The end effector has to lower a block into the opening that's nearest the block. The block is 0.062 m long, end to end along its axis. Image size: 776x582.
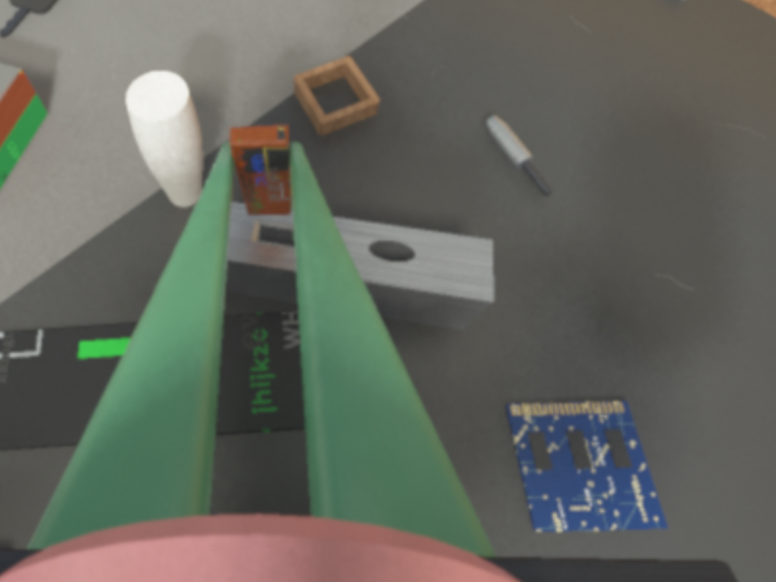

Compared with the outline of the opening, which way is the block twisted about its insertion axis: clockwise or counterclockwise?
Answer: It's twisted counterclockwise.
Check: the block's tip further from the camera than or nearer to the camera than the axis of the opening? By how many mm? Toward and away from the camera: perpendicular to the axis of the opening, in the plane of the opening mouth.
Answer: further, 6.6 mm
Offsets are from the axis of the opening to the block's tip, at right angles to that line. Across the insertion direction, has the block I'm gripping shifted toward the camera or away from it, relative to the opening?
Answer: It has shifted away from the camera.
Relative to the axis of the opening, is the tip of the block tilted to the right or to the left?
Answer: right
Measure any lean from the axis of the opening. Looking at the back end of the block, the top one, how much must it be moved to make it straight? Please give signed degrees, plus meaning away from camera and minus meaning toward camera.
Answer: +7°
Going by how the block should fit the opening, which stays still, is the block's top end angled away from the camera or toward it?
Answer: The top end is angled 7 degrees toward the camera.
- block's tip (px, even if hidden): (269, 208)
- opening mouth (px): (279, 234)
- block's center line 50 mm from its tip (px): (261, 151)
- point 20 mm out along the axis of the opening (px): (280, 211)
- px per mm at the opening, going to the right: 2.7
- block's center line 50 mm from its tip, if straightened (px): (268, 133)
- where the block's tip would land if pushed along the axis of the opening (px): (269, 218)
